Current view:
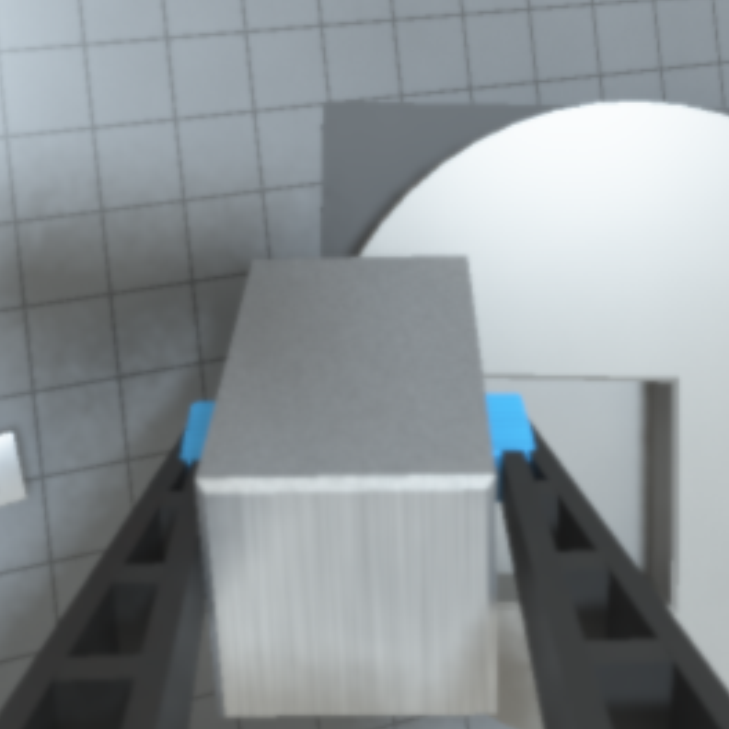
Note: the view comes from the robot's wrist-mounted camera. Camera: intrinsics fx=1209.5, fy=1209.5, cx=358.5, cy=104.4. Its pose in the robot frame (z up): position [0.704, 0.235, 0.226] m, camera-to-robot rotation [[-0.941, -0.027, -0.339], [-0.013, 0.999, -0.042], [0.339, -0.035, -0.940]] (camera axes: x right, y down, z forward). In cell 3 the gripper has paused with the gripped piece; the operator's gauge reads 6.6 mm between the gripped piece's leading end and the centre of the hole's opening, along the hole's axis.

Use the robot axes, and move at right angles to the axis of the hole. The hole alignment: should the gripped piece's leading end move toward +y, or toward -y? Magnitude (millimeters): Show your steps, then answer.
Move to the right ≈ 35.2 mm, along [-0.93, -0.01, 0.35]
Move toward the bottom of the picture ≈ 26.4 mm, along [-0.01, 1.00, 0.01]
y: 35.2 × -0.01 + 26.4 × 1.0 = 26.0 mm
So: 26.0 mm +y
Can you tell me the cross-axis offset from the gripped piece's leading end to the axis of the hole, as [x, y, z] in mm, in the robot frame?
[-33.2, 26.0, 12.6]
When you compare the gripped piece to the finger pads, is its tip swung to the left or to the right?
Right
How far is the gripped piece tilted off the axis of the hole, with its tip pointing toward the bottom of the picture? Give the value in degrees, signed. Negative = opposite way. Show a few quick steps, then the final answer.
Tip at (364, 349)
50 mm back along its center line: (354, 535)
If it were straight, that would be at (359, 408)
The difference has a component of 132.7 px toward the bottom of the picture
At about 7.54 px/mm, that's 132.7 / 7.54 = 17.6 mm
Its rear end leans asin(17.6 / 50) = 21° that way, so its tip points toward the top of the picture
So: -21
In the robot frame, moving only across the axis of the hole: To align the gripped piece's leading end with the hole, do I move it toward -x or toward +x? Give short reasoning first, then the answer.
Move to the right ≈ 35.2 mm, along [-0.93, -0.01, 0.35]
Move toward the bottom of the picture ≈ 26.4 mm, along [-0.01, 1.00, 0.01]
x: 35.2 × -0.93 + 26.4 × -0.01 = -33.0 mm
So: -x
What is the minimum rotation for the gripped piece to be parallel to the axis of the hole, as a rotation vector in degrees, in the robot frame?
[19, -1, -7]
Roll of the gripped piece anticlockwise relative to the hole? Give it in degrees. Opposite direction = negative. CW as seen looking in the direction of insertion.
3
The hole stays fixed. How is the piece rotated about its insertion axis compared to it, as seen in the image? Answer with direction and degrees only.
counterclockwise 3 degrees
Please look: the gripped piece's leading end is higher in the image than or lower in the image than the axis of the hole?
Higher
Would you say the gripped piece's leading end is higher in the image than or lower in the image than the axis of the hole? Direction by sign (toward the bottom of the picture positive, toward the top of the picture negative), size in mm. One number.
-26.4
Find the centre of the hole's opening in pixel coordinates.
(561, 492)
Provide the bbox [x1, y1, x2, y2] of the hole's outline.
[449, 378, 673, 608]
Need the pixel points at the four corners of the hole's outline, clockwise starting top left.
(452, 378), (673, 383), (672, 608), (449, 603)
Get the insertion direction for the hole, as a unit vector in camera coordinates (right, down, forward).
[0.02, 0.04, 1.00]
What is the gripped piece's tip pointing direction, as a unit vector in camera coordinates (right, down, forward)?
[0.03, -0.31, 0.95]
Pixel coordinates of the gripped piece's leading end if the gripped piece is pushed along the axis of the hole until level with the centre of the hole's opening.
(364, 343)
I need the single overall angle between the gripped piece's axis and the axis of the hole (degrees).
21
